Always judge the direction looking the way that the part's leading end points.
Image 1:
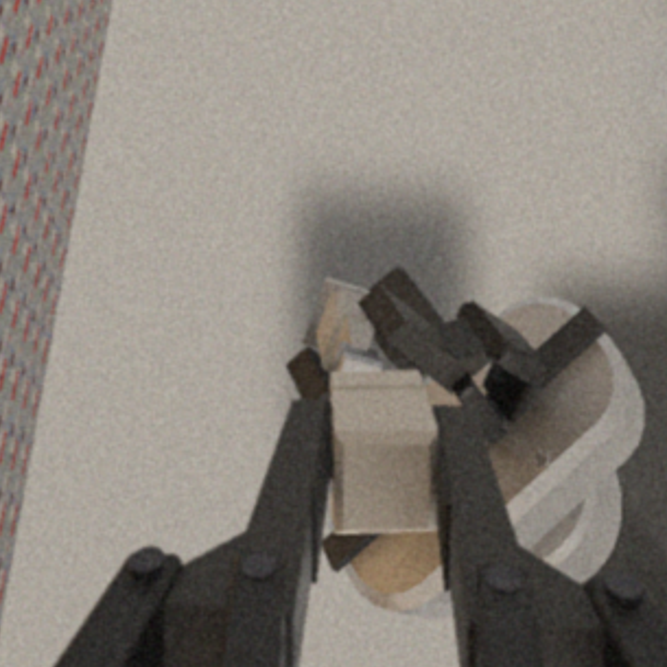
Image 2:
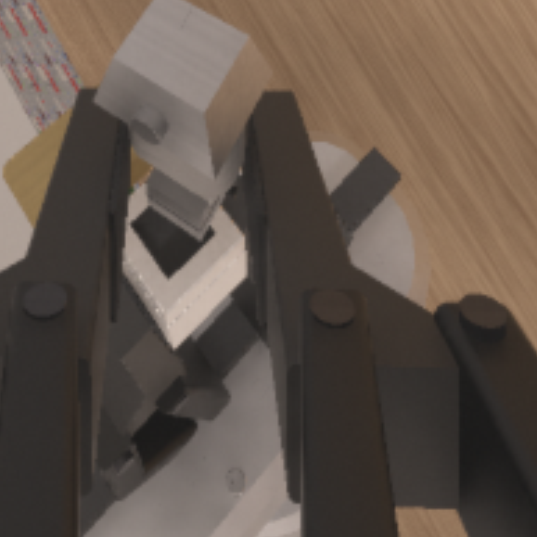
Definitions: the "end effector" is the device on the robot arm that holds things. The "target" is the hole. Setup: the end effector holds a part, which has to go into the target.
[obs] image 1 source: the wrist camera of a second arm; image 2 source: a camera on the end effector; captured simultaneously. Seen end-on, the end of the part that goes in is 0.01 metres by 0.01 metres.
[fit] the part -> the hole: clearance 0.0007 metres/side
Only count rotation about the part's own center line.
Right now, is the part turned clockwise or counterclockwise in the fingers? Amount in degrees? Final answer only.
32° clockwise
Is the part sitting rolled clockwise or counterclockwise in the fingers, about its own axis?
Clockwise
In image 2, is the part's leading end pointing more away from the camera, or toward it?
Away
